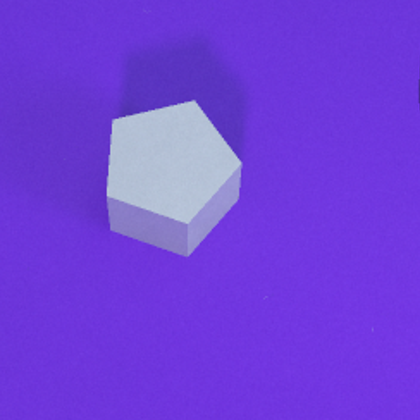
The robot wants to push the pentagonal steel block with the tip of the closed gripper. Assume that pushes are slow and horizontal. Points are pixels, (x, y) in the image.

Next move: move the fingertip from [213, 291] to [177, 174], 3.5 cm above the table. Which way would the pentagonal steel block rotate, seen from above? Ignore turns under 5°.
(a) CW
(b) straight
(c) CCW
b
